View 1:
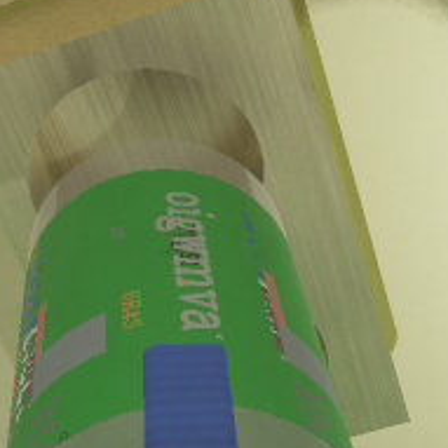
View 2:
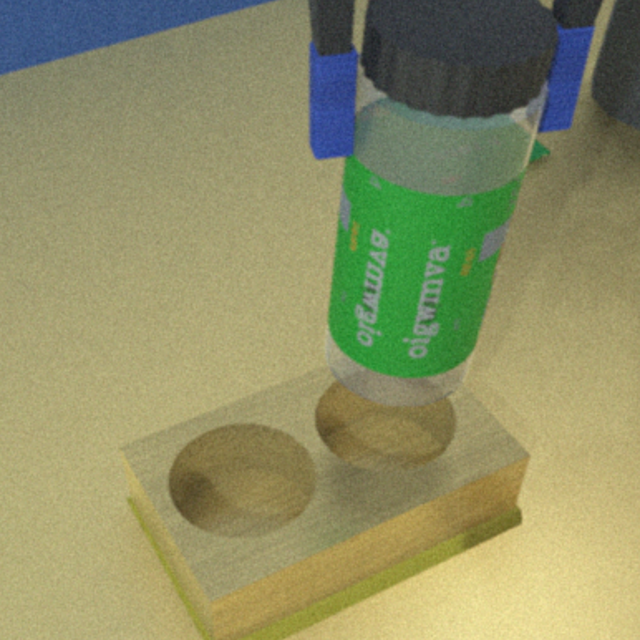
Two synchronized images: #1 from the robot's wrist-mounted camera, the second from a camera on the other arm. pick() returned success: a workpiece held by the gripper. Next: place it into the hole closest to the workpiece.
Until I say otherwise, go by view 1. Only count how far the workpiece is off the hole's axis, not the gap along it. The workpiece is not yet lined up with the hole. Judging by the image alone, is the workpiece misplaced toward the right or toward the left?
Toward the right
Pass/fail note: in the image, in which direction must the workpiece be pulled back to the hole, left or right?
Left
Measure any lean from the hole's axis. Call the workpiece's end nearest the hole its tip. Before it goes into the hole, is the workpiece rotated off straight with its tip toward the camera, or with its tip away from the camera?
It's rotated with its tip away from the camera.
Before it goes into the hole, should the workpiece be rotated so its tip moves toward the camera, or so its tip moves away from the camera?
It should be rotated so its tip moves toward the camera.
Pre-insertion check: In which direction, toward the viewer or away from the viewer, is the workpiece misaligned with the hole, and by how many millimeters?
Toward the viewer, 1.1 mm
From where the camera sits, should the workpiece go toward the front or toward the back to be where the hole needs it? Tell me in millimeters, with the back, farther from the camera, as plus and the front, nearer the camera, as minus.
+1.1 mm
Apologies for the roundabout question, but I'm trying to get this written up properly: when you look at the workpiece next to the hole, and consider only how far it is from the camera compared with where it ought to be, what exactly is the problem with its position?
It's too close to the camera
